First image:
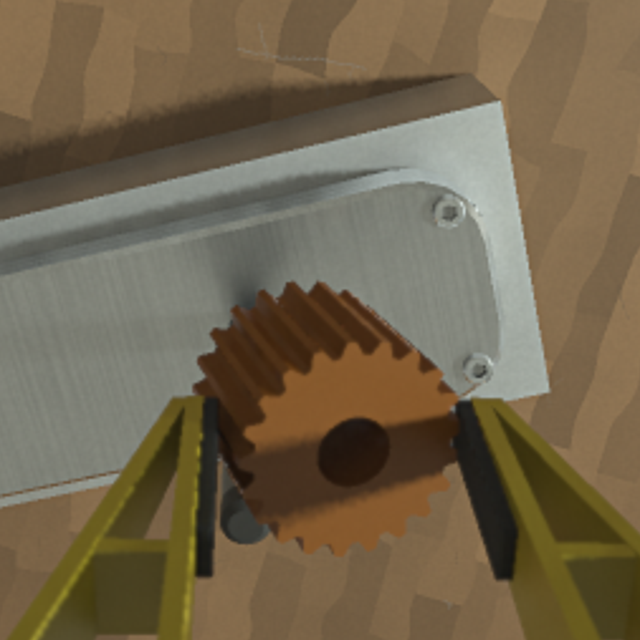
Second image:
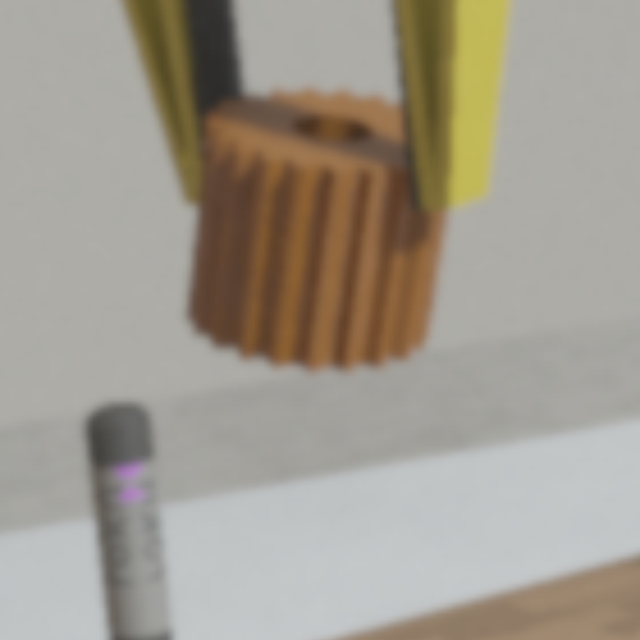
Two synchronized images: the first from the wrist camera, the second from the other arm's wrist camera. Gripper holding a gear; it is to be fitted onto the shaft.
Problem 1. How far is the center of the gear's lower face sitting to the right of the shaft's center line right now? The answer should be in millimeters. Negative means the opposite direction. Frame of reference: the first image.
5.5
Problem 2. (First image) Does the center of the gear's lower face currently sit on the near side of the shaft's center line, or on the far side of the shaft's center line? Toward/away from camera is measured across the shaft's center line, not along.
near side
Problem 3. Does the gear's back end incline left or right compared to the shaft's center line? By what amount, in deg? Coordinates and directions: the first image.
right, 16°
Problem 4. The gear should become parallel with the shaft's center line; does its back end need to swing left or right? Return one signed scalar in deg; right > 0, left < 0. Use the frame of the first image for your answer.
-16
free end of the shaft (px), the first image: (246, 526)
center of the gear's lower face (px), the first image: (294, 379)
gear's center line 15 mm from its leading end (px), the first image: (346, 443)
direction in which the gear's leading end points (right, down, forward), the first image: [-0.24, -0.34, 0.91]
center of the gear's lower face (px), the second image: (306, 324)
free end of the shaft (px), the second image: (116, 407)
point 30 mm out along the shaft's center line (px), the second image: (76, 30)
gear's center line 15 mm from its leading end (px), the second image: (329, 150)
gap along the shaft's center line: 3.0 mm
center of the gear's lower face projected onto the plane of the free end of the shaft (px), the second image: (309, 360)
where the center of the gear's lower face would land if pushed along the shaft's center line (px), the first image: (292, 367)
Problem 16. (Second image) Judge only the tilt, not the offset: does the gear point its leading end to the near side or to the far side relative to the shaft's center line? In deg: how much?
far side, 12°
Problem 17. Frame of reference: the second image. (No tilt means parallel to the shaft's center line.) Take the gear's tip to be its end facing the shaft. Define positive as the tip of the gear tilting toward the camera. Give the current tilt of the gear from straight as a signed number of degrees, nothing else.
-12
